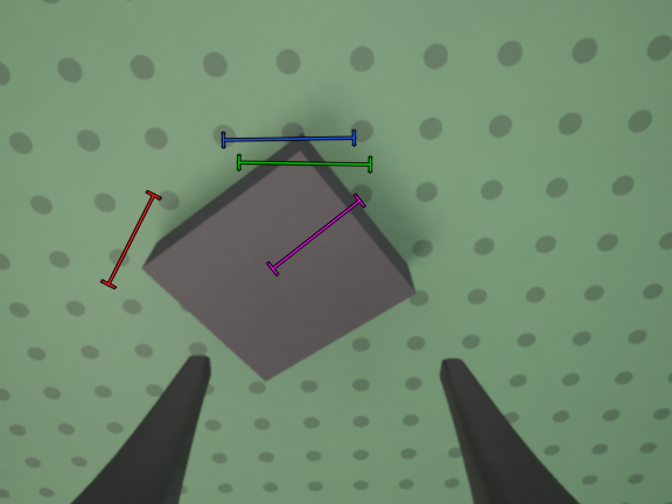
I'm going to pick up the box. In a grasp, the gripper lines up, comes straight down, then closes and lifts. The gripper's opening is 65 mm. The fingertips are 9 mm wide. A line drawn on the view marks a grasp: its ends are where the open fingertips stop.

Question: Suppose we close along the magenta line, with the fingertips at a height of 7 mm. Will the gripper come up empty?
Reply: Yes.
